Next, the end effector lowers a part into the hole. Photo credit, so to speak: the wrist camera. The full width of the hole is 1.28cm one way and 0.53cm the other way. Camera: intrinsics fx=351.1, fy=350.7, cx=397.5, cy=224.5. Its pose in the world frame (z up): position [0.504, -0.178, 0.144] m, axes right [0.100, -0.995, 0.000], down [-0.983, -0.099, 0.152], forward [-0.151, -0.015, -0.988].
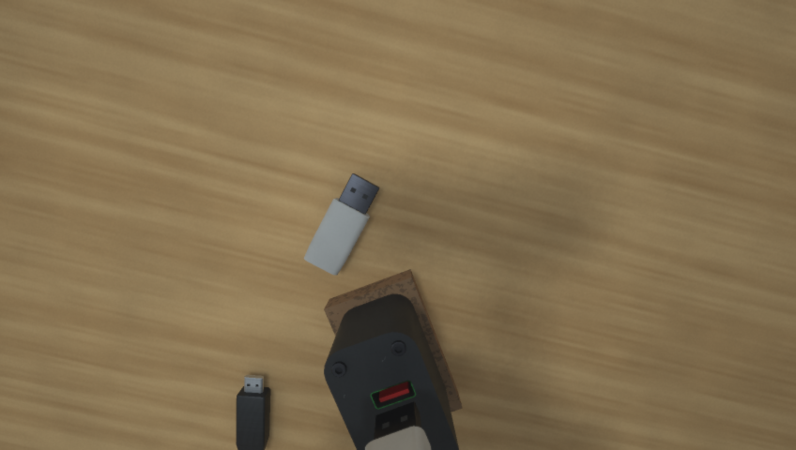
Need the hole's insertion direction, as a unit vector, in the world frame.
[0.00, 0.00, -1.00]

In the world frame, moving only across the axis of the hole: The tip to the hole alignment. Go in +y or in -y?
+y

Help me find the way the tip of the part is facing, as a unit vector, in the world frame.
[0.00, 0.00, -1.00]

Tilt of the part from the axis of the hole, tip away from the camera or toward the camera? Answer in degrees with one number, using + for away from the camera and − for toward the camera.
0

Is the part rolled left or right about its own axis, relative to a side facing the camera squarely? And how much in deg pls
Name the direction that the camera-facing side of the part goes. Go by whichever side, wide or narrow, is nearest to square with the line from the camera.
left, 22°

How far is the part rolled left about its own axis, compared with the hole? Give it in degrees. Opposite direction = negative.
1

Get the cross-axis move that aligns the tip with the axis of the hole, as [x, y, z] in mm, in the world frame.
[0.5, 1.5, 0.0]

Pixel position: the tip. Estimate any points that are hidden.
[397, 414]

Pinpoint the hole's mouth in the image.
[393, 394]

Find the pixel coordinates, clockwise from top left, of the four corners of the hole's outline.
[370, 394], [409, 380], [415, 395], [376, 408]

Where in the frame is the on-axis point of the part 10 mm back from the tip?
[397, 441]

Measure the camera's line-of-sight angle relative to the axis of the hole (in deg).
35°

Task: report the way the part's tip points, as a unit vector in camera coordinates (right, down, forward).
[0.00, -0.15, 0.99]

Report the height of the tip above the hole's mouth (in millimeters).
8.1 mm

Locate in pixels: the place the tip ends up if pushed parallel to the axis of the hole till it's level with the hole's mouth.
[397, 396]
